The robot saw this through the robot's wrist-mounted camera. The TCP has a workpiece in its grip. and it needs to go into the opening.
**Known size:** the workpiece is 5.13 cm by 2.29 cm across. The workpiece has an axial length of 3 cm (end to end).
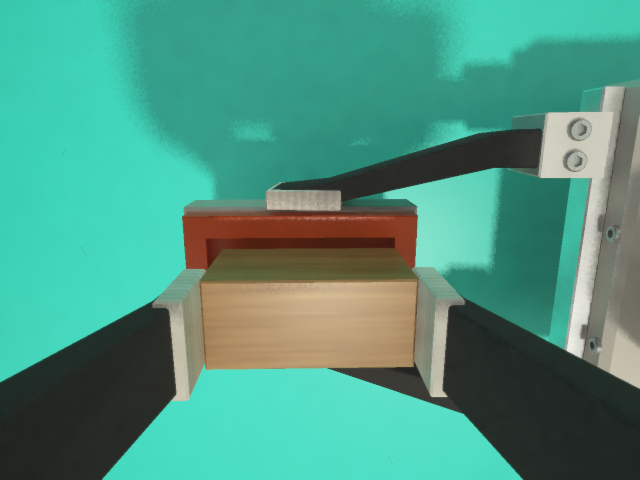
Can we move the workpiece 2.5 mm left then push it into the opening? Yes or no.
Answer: Yes. It's already straight, so go ahead.
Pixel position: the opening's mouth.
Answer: (301, 282)
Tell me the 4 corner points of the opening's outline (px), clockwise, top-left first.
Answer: (205, 238), (395, 237), (391, 323), (211, 325)
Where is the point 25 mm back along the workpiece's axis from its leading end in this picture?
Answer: (309, 318)
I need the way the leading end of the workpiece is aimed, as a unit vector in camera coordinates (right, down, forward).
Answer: [-0.03, -0.24, 0.97]
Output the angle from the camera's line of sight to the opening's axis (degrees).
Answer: 19°
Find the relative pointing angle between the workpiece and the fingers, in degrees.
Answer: 0°
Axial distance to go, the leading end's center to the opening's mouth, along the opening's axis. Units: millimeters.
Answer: 0.1 mm
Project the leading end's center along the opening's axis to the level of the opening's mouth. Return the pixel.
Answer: (309, 284)
